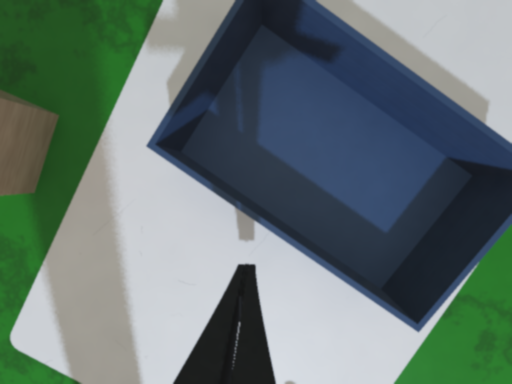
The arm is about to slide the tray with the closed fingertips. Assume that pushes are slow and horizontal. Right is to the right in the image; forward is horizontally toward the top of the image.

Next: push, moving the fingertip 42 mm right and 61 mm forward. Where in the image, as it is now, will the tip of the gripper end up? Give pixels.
(306, 190)

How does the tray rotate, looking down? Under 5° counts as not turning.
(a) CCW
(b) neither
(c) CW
b
